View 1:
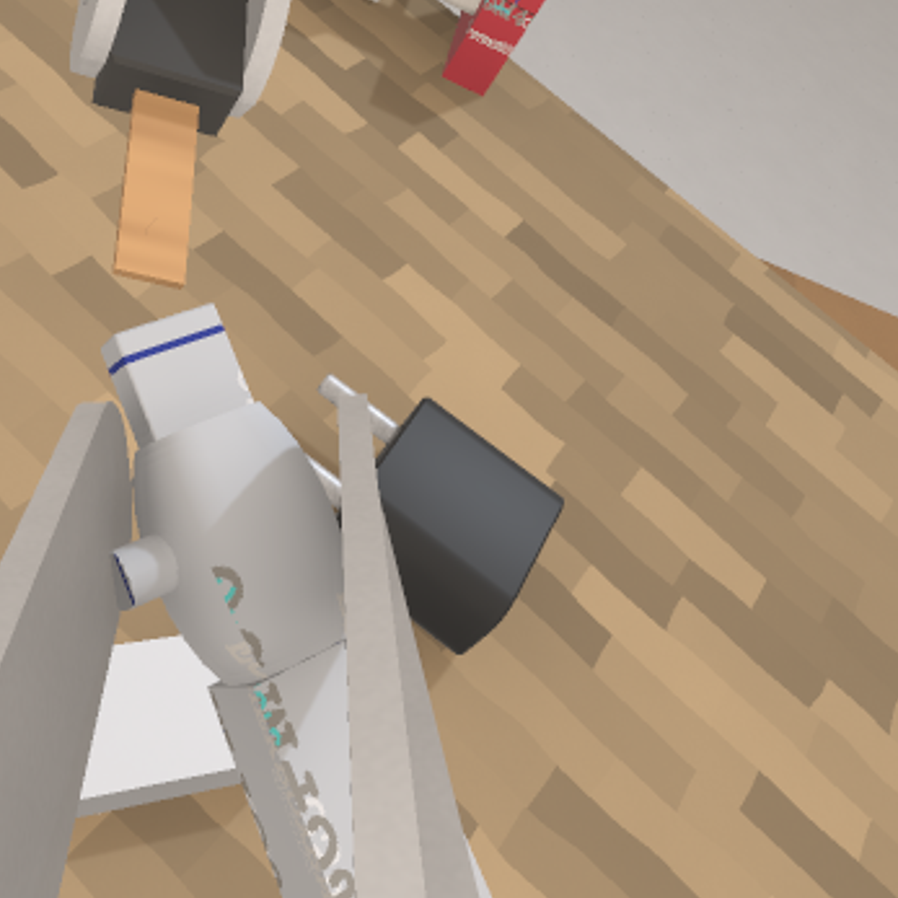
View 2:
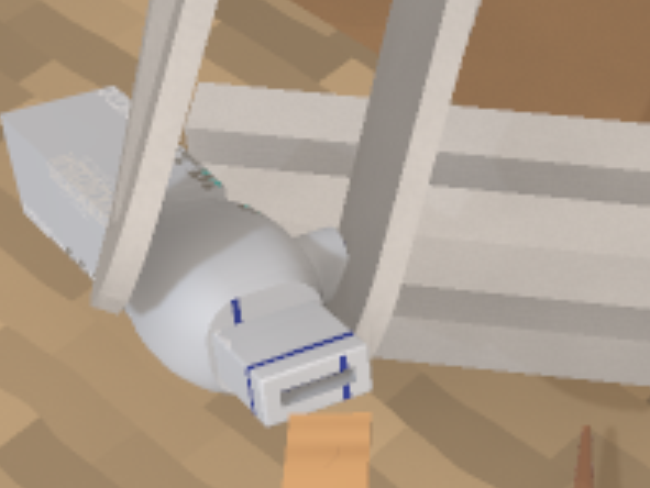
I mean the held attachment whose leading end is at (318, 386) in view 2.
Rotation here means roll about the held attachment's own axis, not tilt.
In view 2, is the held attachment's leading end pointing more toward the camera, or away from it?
toward

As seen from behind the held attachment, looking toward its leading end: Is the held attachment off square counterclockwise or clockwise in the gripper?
clockwise
